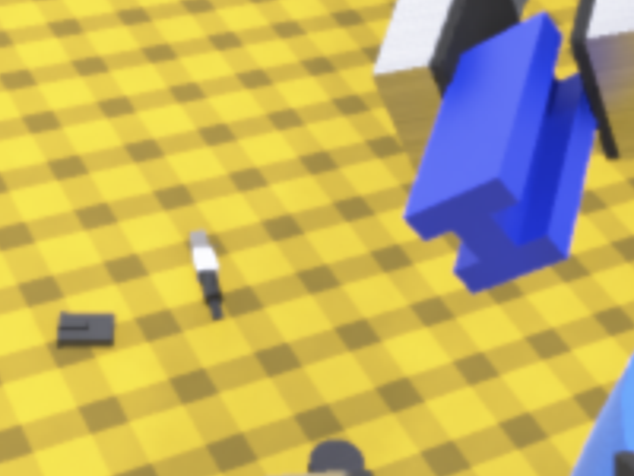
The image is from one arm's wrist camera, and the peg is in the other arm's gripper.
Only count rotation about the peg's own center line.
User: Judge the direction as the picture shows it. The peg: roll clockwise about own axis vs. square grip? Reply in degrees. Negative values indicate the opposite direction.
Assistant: -18

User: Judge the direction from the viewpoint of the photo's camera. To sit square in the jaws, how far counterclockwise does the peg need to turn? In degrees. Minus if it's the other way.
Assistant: -18

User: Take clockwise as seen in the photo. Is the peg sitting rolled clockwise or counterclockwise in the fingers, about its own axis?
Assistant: counterclockwise
